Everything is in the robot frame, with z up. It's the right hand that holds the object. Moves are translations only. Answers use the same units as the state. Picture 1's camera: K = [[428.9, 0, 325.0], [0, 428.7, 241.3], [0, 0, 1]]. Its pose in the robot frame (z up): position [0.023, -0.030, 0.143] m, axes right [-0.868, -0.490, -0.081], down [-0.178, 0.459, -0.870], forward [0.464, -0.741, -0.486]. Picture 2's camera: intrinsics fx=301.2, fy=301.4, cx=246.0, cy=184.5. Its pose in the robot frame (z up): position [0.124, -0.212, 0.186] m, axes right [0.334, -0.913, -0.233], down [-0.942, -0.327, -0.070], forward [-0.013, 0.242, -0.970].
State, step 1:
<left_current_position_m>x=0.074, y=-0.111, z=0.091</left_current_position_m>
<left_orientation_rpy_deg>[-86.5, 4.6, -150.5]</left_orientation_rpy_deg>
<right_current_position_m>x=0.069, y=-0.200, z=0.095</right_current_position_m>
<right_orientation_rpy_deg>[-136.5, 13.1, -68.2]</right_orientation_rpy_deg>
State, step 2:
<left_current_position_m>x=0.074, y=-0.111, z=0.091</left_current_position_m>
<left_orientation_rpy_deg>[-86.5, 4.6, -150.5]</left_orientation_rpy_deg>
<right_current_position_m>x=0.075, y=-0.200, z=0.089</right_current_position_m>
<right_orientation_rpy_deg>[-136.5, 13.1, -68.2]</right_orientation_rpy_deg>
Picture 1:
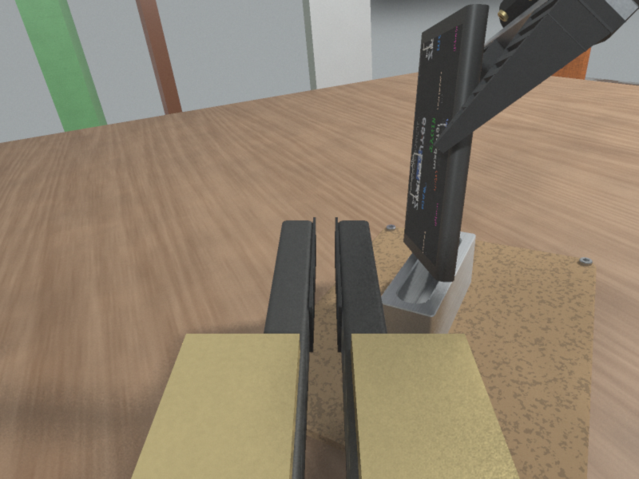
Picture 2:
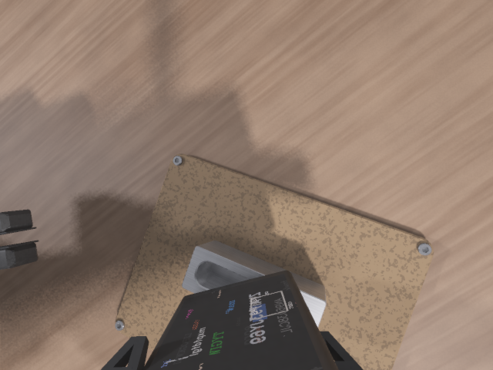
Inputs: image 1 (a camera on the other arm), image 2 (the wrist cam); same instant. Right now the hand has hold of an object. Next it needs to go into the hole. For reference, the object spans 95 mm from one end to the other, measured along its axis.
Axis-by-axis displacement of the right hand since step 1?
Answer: x=0.006, y=0.000, z=-0.006

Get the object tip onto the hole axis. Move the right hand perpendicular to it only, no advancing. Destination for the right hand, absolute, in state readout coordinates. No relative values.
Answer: x=0.074, y=-0.206, z=0.089
